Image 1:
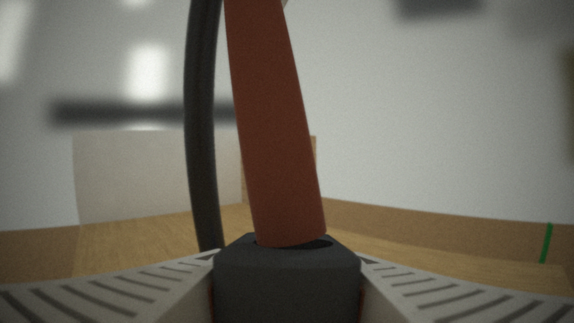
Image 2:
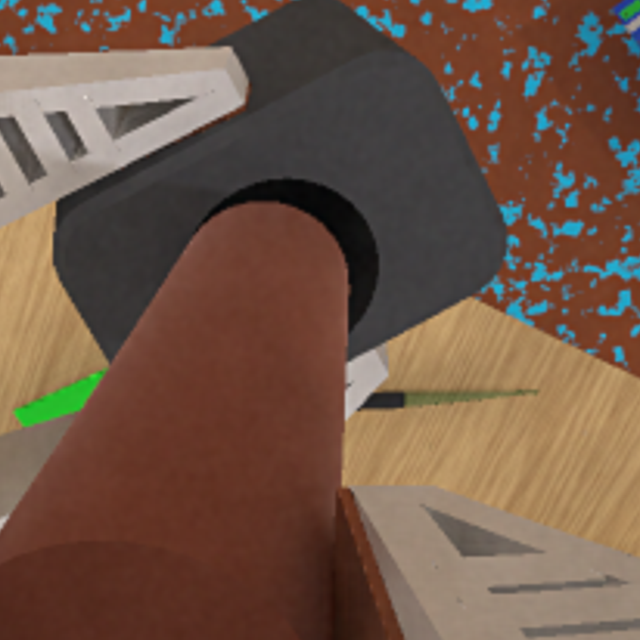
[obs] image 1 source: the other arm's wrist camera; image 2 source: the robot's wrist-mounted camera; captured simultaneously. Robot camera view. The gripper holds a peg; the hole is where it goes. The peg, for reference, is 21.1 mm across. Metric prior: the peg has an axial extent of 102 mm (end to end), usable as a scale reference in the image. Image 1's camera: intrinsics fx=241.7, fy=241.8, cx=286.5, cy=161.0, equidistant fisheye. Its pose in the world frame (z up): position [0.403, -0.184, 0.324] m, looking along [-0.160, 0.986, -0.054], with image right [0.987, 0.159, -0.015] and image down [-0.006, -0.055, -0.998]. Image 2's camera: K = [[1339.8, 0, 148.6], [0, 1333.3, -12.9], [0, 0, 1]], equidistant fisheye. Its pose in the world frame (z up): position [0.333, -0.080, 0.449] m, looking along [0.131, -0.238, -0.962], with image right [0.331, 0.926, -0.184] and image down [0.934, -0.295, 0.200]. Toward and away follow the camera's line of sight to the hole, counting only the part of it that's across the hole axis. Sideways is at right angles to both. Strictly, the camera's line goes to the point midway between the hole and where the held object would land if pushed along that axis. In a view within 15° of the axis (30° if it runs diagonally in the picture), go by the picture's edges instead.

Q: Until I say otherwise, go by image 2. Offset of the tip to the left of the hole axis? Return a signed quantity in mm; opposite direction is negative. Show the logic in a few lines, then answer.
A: Tip at (263, 285), hole at (282, 272)
Gap along the axis ≈ 2.5 mm
Pushed straight in, it lands at (261, 278)
Its miss has a component of 21.8 px left
Scale that way ≈ 8.0 px/mm
Offset = 21.8 / 8.0 = 2.7 mm
Final answer: 2.7
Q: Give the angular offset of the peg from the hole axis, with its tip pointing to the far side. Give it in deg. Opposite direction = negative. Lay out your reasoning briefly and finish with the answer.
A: Tip at (263, 285)
50 mm back along its center line: (223, 411)
If it were straight, that would be at (329, 473)
The difference has a component of 88.2 px to the near side
At about 9.86 px/mm, that's 88.2 / 9.86 = 8.9 mm
Its back end leans asin(8.9 / 50) = 10° that way, so its tip points to the far side
Final answer: 10
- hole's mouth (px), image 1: (293, 242)
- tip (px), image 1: (291, 235)
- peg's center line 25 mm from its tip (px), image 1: (277, 153)
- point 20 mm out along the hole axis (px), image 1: (294, 178)
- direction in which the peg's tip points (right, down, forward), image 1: [0.17, 0.98, -0.07]
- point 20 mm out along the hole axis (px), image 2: (306, 331)
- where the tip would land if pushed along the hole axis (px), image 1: (291, 244)
